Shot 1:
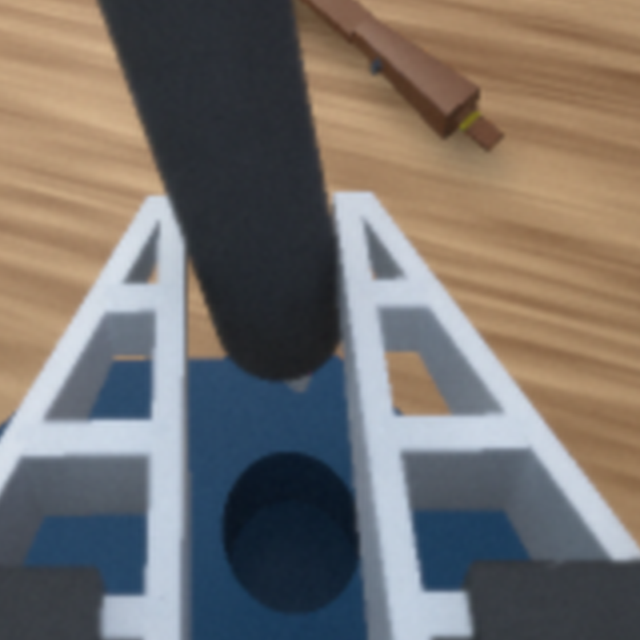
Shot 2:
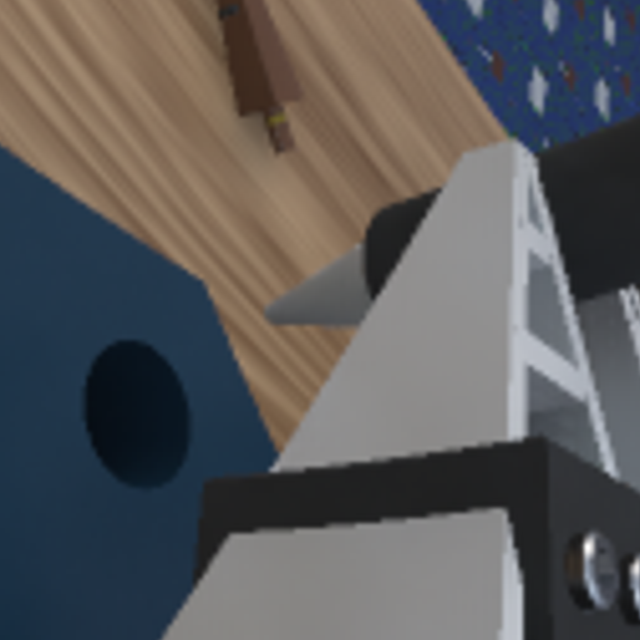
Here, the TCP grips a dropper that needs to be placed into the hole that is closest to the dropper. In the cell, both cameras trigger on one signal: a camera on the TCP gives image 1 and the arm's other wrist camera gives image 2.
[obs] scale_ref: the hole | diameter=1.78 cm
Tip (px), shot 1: (299, 382)
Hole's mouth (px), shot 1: (291, 528)
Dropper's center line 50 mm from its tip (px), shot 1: (241, 168)
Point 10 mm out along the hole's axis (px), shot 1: (290, 501)
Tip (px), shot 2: (270, 314)
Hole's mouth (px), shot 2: (139, 414)
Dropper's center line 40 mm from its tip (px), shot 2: (579, 220)
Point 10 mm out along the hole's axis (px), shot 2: (206, 405)
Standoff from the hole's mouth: 16.2 mm
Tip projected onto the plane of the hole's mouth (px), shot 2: (162, 334)
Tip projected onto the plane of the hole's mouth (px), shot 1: (300, 432)

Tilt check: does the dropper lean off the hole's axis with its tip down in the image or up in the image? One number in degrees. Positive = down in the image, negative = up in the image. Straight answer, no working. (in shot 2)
3

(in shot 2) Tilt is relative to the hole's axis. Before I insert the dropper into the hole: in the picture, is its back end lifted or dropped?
Lifted

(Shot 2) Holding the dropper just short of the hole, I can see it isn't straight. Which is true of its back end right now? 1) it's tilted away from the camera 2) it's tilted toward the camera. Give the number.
2

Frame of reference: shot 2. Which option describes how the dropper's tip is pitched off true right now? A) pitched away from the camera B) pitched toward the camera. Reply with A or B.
A

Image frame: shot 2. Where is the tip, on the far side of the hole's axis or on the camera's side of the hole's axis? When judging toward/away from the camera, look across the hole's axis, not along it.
Far side

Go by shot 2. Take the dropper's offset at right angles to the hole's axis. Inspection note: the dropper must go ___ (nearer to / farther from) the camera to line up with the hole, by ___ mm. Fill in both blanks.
Nearer to, 6.9 mm

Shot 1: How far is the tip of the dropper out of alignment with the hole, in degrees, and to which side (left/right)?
6 degrees, right

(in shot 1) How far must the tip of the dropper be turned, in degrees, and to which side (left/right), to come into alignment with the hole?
6 degrees, left
